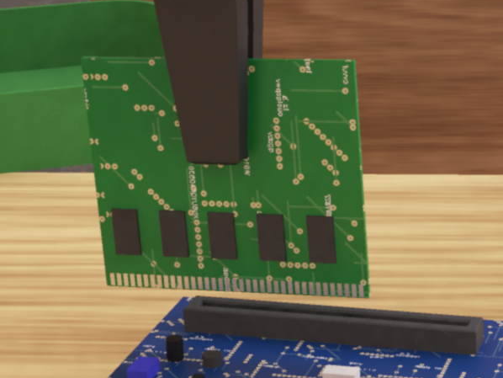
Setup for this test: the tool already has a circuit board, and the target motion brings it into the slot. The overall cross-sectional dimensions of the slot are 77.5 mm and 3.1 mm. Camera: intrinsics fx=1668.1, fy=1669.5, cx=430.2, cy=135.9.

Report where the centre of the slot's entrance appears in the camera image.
[331, 312]
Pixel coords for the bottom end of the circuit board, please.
[236, 291]
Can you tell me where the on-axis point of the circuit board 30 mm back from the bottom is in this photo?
[226, 187]
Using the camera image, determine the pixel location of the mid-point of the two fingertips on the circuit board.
[224, 156]
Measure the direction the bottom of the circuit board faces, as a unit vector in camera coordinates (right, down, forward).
[0.05, 0.96, 0.29]
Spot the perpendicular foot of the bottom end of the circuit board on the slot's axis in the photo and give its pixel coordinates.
[329, 280]
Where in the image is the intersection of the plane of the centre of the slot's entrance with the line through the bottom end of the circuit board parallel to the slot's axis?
[238, 323]
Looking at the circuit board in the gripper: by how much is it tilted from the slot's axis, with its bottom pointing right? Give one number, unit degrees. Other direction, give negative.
1.4
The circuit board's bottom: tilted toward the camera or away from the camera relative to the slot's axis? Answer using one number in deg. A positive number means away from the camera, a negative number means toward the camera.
-1.4
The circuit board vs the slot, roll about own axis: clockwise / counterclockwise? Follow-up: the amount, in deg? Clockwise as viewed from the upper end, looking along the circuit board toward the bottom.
Clockwise, 0.4°
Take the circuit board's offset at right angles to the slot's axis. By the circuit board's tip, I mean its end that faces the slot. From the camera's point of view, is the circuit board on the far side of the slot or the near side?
The near side
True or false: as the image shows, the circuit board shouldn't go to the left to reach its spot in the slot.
True
